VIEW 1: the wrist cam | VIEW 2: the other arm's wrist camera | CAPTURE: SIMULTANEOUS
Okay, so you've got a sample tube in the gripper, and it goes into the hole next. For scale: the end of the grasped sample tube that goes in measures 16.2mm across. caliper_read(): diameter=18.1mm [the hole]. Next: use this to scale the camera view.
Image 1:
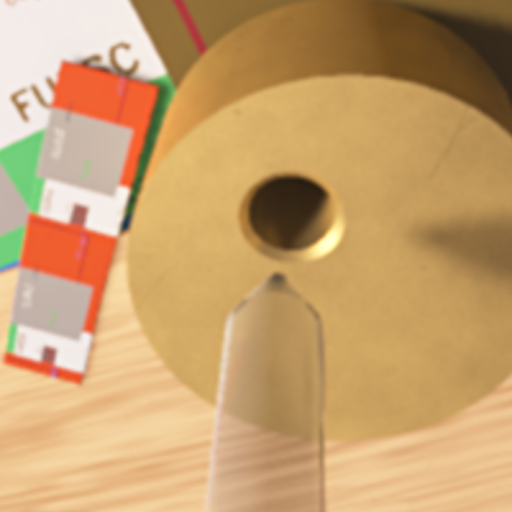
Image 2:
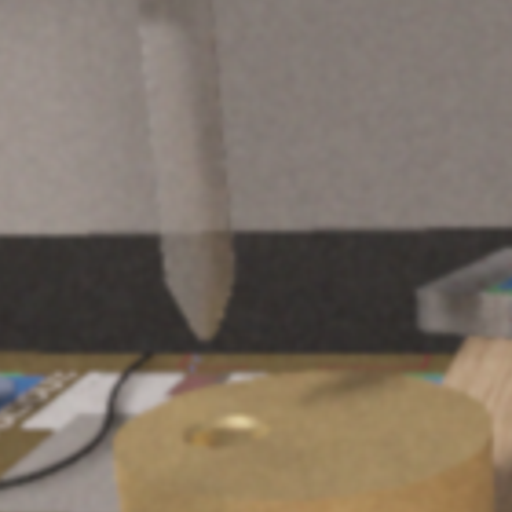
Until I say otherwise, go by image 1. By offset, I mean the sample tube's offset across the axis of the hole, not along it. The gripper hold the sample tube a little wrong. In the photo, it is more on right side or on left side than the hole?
Left side
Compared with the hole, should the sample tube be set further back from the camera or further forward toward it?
Further back
